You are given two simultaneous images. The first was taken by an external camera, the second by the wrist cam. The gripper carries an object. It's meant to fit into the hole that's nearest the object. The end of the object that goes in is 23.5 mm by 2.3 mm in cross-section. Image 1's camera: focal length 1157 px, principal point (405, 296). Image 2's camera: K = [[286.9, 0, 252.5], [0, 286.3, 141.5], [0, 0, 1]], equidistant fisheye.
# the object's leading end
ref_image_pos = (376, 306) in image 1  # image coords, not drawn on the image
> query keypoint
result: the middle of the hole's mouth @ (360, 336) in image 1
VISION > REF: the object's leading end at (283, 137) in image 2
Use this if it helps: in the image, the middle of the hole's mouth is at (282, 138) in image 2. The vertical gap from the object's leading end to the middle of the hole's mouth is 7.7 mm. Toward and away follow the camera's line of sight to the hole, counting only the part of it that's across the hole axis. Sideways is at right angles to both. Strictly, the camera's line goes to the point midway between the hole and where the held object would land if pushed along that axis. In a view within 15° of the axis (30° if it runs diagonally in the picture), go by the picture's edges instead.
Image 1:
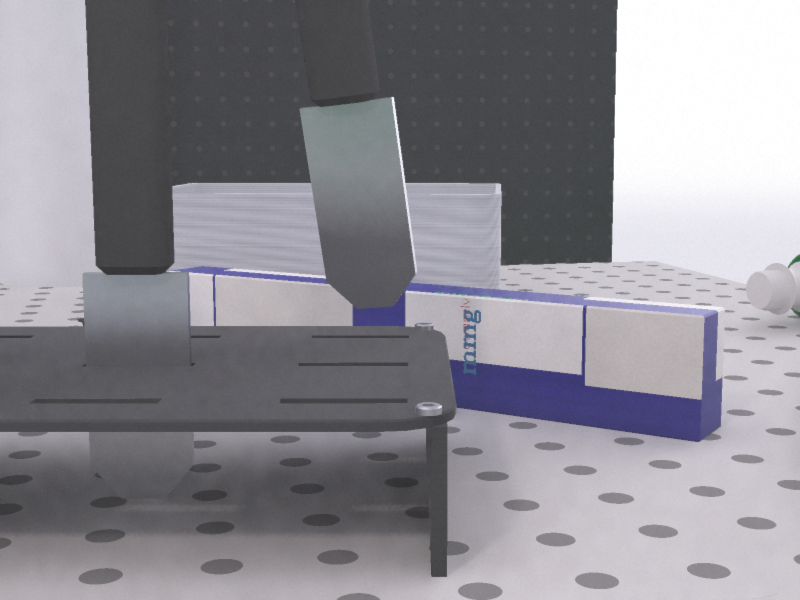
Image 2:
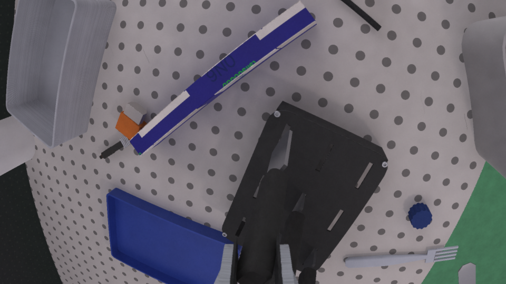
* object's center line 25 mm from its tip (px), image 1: (362, 211)
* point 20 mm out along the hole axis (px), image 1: (359, 259)
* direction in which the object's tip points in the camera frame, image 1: [0.13, 0.96, 0.24]
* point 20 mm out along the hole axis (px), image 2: (278, 147)
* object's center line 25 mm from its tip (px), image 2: (279, 154)
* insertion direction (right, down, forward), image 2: [0.24, -0.33, 0.91]
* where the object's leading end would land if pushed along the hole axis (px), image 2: (284, 134)
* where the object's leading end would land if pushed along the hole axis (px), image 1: (376, 336)
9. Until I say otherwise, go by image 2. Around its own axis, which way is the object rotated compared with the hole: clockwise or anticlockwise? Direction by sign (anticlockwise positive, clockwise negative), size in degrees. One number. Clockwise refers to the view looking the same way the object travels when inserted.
-11
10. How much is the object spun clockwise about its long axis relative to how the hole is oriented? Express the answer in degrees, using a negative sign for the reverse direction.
11
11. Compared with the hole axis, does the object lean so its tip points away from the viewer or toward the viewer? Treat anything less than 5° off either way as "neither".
toward
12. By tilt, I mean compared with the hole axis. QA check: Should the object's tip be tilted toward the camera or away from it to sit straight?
The tip should be tilted 8° away from the camera.
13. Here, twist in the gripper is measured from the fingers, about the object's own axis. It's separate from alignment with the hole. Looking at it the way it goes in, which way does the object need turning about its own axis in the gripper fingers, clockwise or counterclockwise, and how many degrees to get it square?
31° counterclockwise
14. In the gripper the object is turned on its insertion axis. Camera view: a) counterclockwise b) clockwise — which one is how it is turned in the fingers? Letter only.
b
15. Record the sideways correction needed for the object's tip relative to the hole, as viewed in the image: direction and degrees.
Right, 6°
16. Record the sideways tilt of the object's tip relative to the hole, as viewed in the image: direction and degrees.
Left, 6°
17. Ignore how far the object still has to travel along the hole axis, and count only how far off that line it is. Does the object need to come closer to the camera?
No.
